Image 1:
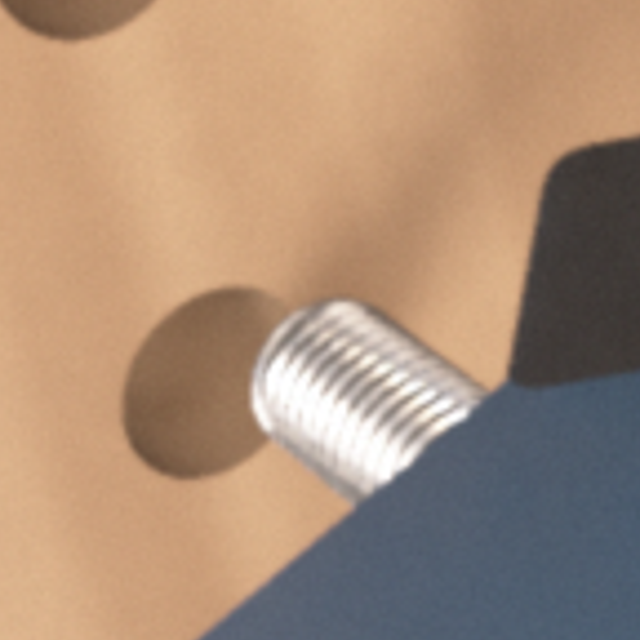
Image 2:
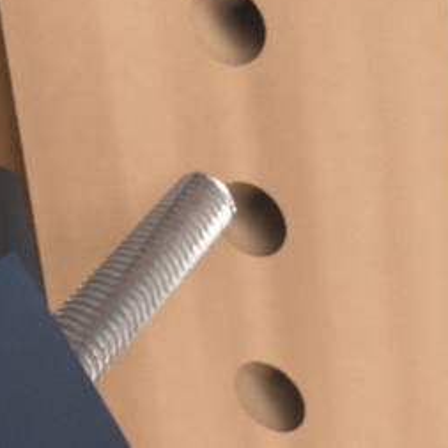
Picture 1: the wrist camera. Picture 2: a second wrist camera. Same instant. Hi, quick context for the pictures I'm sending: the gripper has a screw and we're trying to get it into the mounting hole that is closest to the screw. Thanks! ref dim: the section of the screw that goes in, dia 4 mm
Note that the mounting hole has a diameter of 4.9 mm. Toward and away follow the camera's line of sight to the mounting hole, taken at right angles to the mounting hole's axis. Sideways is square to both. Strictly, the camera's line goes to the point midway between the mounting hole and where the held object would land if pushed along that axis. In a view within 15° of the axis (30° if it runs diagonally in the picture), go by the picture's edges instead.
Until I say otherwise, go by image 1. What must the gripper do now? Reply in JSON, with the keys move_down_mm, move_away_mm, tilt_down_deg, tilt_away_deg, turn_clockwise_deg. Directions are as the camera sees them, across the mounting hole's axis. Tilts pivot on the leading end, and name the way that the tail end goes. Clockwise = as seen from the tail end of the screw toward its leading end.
{"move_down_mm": 1.8, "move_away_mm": -2.1, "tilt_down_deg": -1, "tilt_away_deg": 5, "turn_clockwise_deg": 0}
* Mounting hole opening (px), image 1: (215, 382)
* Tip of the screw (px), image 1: (323, 370)
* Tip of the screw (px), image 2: (206, 199)
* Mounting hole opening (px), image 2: (248, 219)
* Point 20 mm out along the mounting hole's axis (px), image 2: (50, 404)
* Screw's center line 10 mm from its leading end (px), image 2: (124, 291)
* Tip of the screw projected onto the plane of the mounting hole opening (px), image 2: (208, 197)
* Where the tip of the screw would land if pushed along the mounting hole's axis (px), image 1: (316, 365)
